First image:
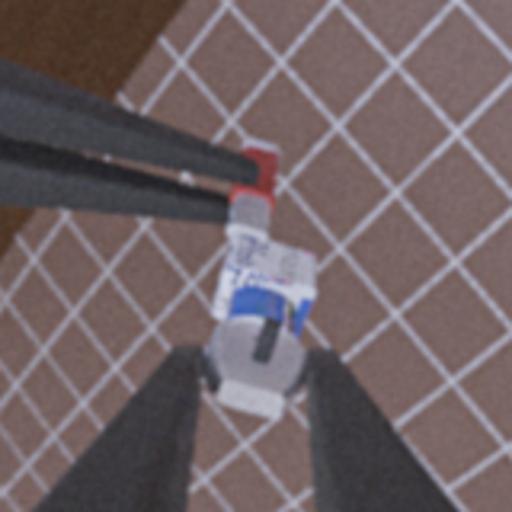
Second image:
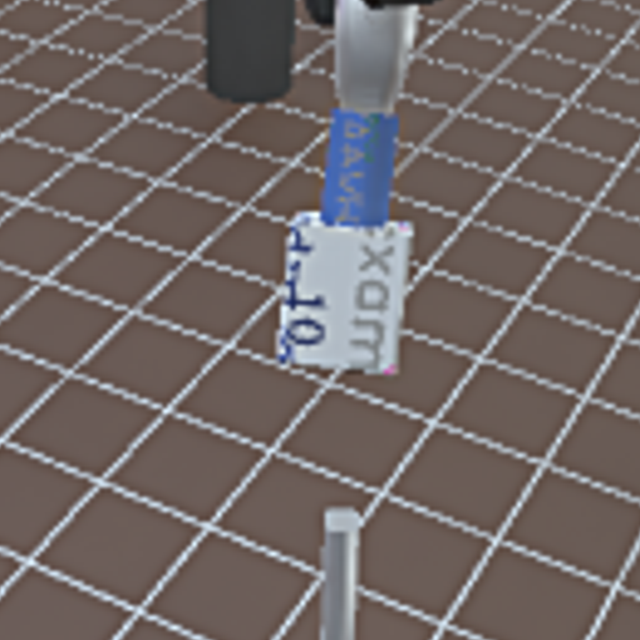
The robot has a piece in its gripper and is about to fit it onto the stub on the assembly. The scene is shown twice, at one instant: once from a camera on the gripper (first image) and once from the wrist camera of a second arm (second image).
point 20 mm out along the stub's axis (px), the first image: (241, 269)
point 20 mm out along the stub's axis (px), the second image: (348, 342)
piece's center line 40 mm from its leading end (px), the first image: (254, 371)
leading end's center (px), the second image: (338, 355)
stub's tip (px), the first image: (247, 234)
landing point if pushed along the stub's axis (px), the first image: (271, 237)
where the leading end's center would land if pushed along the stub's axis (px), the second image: (333, 506)
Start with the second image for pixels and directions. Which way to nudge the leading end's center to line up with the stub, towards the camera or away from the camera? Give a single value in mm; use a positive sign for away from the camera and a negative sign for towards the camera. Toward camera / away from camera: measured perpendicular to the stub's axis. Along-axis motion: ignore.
-5.6
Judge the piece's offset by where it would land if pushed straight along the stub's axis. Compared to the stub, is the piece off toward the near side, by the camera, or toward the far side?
Toward the far side, 5.6 mm.
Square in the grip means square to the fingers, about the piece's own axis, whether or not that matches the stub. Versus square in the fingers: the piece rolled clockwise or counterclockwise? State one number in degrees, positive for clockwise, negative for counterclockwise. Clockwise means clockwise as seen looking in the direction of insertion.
15
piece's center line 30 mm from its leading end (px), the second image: (368, 89)
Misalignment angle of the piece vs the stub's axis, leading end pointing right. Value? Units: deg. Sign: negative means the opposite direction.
-4
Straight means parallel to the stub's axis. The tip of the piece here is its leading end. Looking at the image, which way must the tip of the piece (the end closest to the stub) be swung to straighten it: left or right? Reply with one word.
right
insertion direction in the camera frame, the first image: [0.03, -0.39, 0.92]
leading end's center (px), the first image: (268, 267)
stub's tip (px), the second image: (341, 519)
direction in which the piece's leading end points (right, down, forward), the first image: [0.05, -0.46, 0.89]
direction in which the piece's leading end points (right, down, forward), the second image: [-0.11, 0.94, 0.32]
